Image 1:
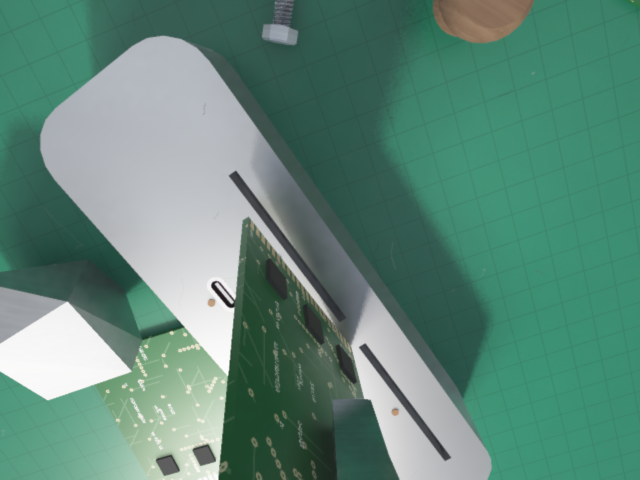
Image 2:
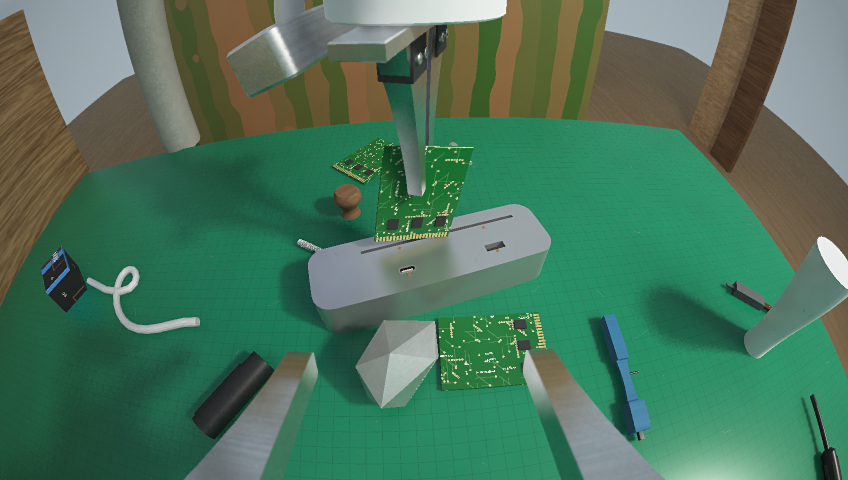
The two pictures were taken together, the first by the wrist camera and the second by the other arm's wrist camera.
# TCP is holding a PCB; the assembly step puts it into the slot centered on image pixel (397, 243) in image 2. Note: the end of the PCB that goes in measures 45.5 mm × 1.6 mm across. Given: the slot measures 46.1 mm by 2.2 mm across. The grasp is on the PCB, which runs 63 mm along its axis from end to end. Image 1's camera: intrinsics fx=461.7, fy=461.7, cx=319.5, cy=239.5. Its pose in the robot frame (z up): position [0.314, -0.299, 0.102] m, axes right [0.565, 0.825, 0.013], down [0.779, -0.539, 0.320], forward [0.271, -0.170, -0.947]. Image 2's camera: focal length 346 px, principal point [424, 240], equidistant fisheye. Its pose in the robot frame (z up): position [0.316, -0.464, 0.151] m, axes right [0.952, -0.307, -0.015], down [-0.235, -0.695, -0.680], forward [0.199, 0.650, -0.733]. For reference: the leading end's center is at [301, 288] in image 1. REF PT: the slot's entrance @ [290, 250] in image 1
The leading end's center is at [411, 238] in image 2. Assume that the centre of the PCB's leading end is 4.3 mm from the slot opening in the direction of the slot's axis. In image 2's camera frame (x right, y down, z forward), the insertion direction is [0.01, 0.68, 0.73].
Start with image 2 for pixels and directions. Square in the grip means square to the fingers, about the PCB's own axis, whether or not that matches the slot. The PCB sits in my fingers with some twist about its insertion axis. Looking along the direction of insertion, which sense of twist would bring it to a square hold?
Clockwise
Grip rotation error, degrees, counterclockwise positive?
+31°
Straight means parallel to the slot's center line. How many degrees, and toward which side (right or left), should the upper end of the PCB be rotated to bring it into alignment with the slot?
11° to the left
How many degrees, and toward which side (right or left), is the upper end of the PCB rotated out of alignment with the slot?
11° to the right
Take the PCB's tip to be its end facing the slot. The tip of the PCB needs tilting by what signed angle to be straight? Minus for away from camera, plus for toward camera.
-2°
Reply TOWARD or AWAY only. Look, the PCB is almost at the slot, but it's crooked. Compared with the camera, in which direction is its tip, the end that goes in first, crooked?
TOWARD
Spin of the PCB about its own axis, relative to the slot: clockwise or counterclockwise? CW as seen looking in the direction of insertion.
Clockwise
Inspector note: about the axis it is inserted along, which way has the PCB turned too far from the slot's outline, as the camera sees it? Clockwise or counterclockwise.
clockwise
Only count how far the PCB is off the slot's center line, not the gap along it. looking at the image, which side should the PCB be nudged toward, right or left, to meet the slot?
left
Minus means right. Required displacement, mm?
8.6 mm
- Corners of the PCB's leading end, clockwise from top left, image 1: [243, 221], [249, 217], [350, 345], [345, 348]
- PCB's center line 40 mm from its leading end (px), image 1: [319, 425]
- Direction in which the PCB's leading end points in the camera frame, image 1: [-0.11, -0.46, 0.88]
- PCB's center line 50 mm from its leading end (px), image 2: [426, 168]
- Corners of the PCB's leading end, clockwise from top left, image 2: [374, 240], [446, 234], [447, 236], [375, 242]
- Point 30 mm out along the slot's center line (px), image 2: [394, 206]
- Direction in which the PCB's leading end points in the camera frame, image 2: [-0.16, 0.70, 0.69]
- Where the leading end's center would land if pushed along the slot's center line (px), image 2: [412, 243]
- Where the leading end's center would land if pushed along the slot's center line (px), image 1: [302, 281]
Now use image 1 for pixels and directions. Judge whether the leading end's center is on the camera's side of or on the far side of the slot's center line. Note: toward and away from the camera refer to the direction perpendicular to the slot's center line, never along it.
Far side
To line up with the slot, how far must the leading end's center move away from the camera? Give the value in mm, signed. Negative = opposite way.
-7.9
